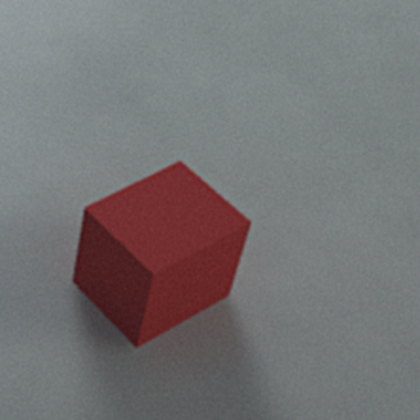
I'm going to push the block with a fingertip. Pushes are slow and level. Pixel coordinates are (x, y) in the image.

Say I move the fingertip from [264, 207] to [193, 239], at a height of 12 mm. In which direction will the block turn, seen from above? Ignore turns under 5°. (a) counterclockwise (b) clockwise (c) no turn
c
